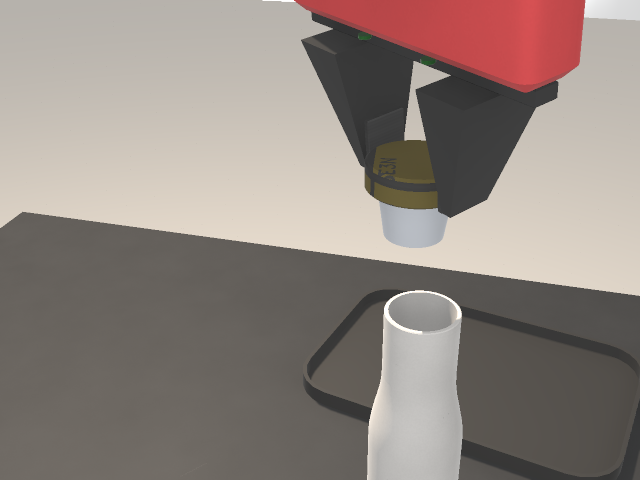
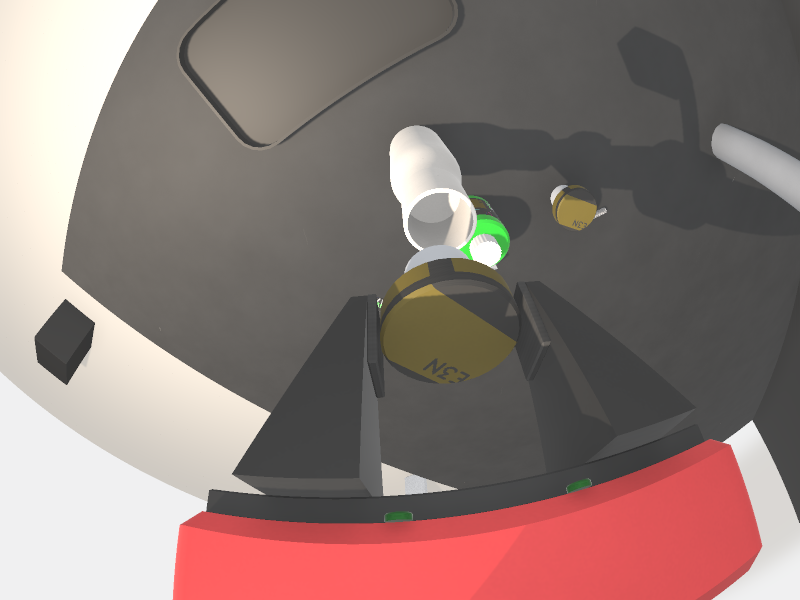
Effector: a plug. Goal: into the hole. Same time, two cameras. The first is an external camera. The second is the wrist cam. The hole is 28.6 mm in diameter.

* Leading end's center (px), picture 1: (413, 233)
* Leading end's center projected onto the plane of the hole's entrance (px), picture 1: (409, 307)
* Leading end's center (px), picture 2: (438, 275)
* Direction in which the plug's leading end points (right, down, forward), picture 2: [-0.03, -0.63, 0.78]
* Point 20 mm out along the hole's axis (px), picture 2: (447, 246)
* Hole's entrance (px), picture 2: (440, 223)
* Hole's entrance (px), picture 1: (422, 311)

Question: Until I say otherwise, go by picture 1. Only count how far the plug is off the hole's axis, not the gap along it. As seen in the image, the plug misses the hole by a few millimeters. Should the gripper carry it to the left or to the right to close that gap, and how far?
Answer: To the right, 6 mm

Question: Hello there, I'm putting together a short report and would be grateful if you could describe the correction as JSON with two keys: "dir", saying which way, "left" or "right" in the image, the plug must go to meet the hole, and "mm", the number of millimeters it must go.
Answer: {"dir": "right", "mm": 6}
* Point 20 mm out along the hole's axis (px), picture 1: (425, 269)
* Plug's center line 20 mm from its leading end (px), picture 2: (446, 313)
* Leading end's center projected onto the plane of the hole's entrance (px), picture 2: (428, 229)

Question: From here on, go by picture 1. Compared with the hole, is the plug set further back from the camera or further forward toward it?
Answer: Further back

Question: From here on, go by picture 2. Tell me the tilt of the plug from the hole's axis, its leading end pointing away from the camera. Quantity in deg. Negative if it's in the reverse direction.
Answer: 0

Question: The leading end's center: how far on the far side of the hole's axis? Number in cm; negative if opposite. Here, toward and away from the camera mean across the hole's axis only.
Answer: 0.1
